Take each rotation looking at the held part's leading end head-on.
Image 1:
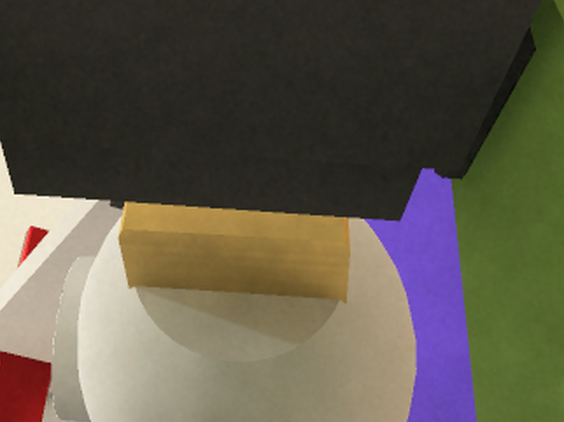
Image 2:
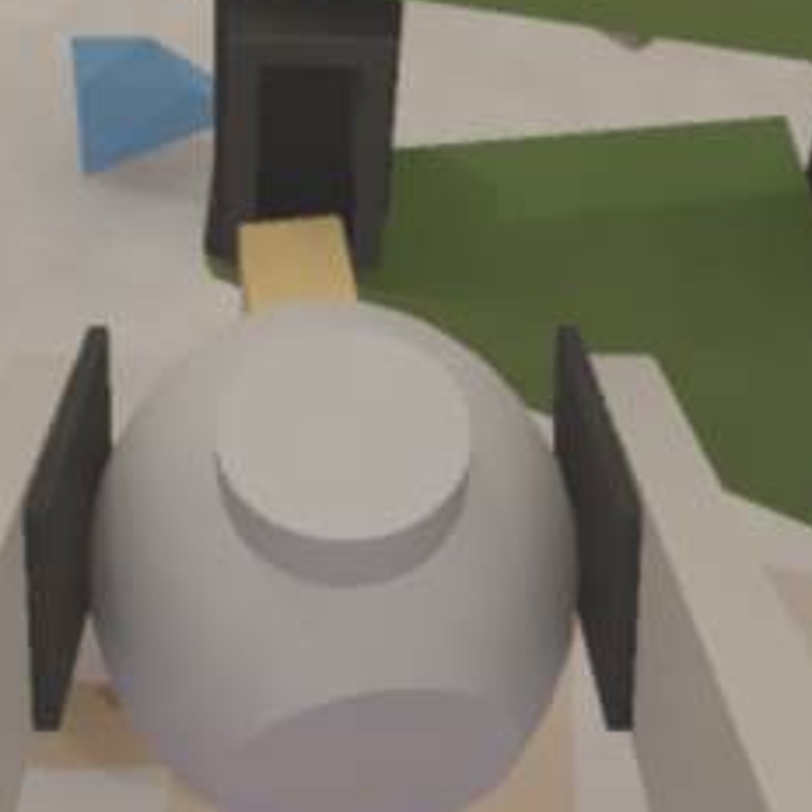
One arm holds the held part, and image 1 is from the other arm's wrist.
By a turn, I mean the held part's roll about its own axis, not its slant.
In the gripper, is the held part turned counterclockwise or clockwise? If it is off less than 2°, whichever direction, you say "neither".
neither
